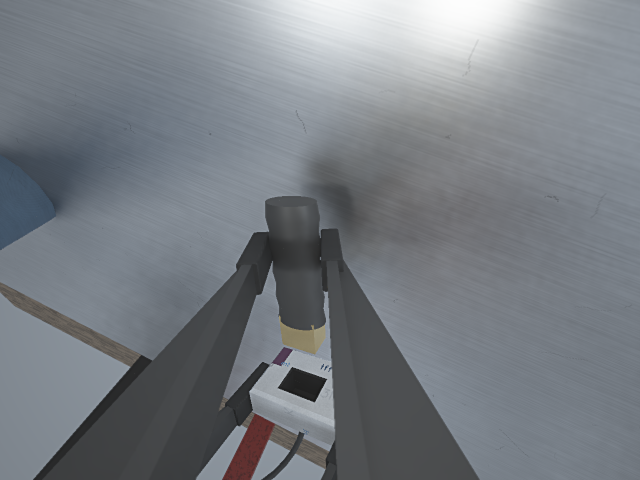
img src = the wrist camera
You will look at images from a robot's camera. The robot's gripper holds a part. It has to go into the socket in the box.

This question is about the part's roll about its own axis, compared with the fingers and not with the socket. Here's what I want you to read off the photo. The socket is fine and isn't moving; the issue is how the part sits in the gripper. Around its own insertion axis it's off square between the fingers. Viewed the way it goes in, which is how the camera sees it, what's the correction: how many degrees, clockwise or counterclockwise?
25.4 degrees counterclockwise

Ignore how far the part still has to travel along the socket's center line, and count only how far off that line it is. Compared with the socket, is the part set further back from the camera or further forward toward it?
Further back

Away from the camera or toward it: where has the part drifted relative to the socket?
Away from it

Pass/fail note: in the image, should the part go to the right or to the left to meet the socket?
To the left

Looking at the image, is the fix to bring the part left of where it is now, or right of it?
The fix is to bring it left.
